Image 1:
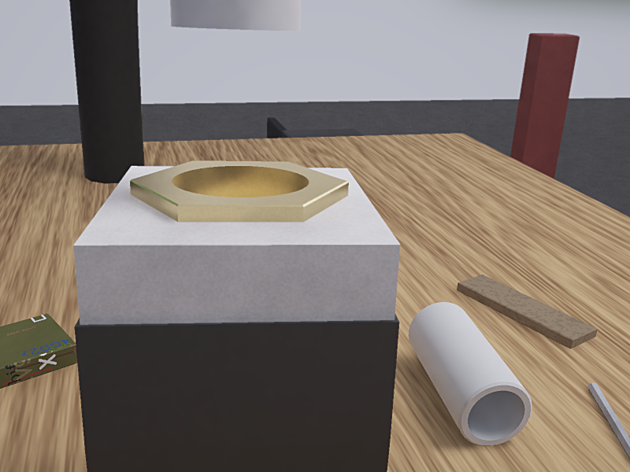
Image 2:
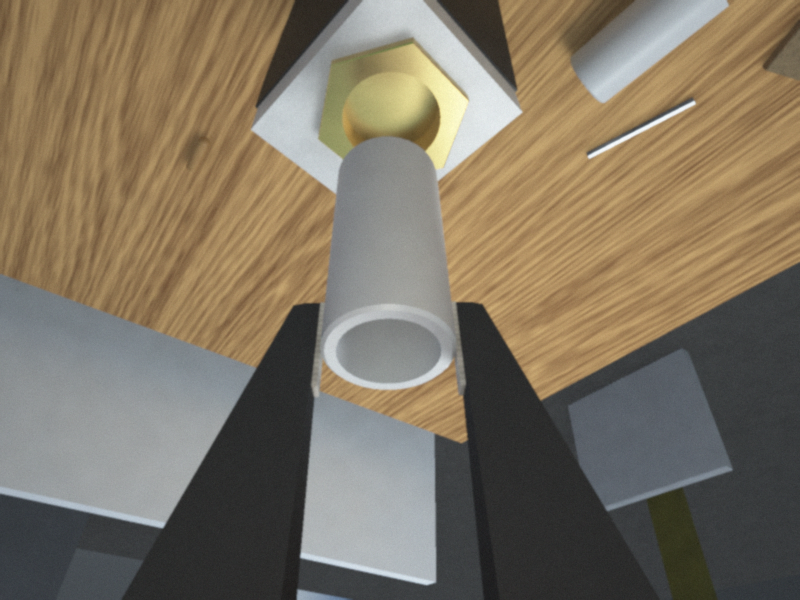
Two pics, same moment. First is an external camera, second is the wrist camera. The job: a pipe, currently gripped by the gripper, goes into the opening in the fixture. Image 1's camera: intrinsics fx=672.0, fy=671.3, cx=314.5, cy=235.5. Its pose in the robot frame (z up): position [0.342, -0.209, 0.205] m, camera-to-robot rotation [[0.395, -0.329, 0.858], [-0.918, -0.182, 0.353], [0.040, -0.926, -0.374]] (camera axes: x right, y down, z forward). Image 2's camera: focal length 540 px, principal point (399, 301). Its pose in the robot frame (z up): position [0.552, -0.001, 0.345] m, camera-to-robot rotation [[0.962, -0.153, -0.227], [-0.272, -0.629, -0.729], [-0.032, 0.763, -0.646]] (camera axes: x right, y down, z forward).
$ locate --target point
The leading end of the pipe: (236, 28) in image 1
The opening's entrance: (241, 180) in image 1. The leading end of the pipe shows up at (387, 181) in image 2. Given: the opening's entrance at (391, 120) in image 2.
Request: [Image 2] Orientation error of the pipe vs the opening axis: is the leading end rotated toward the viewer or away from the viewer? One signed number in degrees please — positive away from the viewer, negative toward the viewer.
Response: 0

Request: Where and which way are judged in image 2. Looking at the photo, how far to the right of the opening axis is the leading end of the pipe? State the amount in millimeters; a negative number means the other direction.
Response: -1.8

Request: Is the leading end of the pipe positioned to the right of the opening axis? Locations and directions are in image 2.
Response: no

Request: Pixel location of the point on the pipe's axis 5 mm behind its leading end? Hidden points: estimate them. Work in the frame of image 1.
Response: (236, 9)

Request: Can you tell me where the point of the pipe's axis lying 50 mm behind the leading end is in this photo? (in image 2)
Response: (388, 279)

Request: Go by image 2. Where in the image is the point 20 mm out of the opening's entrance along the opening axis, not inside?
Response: (392, 146)

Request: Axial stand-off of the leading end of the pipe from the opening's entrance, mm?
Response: 43.2 mm

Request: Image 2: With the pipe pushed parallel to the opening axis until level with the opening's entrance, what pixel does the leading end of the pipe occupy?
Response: (387, 120)

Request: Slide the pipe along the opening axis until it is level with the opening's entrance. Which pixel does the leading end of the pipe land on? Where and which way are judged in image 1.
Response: (236, 181)

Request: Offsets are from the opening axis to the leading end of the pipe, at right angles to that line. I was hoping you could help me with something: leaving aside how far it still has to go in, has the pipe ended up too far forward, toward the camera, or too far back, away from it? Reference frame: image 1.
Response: forward

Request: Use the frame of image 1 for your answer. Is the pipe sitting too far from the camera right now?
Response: No

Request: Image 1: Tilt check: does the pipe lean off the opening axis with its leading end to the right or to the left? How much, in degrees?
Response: 0°

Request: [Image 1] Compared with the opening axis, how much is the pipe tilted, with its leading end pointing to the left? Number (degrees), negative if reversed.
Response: 0
